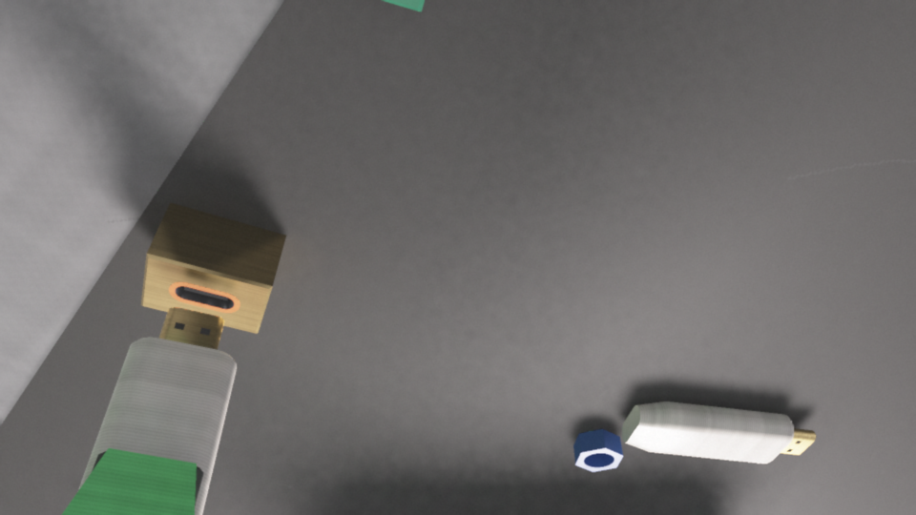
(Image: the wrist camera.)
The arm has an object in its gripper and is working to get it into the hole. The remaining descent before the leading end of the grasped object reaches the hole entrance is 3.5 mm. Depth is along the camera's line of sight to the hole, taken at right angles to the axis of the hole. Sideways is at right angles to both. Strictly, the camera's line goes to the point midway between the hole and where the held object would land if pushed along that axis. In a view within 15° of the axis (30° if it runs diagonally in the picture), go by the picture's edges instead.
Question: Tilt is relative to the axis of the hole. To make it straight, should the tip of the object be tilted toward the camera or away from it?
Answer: The tip should be tilted 3° away from the camera.

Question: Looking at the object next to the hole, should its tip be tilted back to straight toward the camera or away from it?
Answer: Its tip should be tilted back away from the camera.

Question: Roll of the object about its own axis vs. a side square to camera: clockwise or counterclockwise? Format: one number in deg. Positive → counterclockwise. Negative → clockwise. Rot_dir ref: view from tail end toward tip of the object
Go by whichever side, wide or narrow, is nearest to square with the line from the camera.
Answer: +2

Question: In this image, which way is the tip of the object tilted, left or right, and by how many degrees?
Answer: Left, 3 degrees

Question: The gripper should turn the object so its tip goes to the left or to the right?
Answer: So the tip goes to the right.

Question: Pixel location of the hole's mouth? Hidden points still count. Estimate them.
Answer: (204, 297)

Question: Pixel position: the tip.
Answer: (196, 315)

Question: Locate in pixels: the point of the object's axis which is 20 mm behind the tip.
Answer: (160, 437)

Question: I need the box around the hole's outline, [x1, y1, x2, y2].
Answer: [175, 286, 234, 308]

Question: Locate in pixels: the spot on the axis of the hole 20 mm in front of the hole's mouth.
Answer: (164, 409)

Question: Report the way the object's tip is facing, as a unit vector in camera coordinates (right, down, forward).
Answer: [-0.01, -0.76, 0.65]

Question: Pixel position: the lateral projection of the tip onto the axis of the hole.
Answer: (198, 315)

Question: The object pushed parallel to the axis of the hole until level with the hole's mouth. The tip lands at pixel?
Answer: (203, 297)

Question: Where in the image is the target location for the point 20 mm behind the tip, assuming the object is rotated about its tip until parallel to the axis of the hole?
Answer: (154, 432)
